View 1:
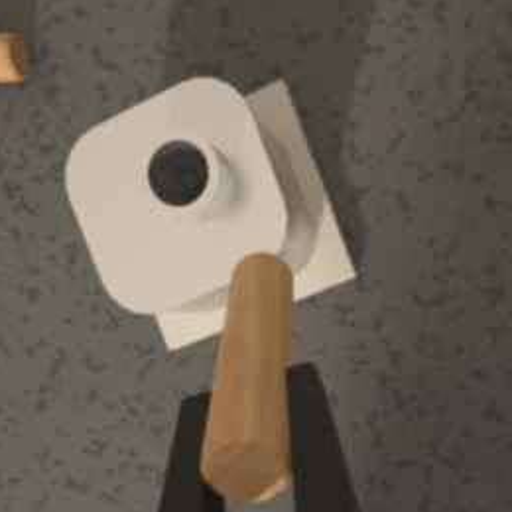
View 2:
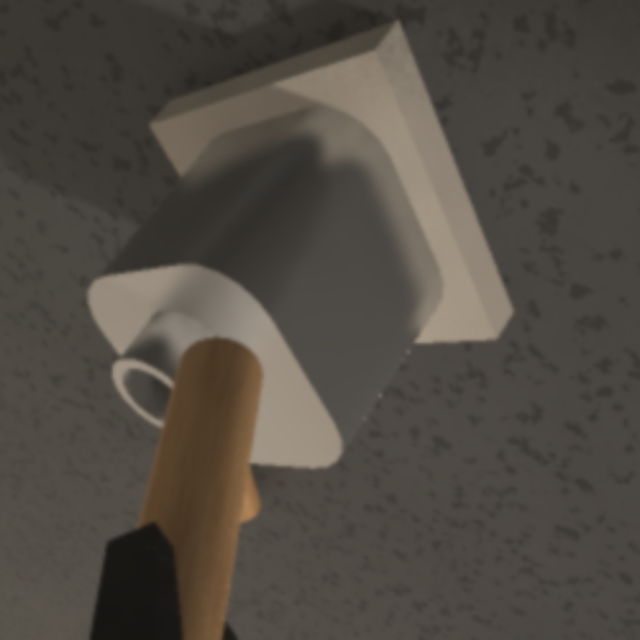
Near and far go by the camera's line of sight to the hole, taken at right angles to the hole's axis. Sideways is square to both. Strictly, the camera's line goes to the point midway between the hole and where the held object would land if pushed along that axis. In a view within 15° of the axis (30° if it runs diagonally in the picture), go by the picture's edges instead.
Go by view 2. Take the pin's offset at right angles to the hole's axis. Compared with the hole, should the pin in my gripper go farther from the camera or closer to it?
It should go farther from the camera.
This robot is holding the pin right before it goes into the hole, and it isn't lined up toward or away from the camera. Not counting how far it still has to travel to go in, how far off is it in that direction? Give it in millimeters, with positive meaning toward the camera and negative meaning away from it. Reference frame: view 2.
+28.0 mm
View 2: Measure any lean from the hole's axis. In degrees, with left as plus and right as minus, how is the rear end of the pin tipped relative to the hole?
-15°
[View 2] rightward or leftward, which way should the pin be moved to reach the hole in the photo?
leftward
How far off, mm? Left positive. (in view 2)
-5.7 mm
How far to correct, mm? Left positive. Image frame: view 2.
5.7 mm
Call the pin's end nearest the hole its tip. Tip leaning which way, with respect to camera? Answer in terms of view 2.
Away from the camera.
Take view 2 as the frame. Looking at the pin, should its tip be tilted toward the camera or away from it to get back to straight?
toward
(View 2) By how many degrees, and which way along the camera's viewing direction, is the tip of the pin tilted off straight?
25° away from the camera
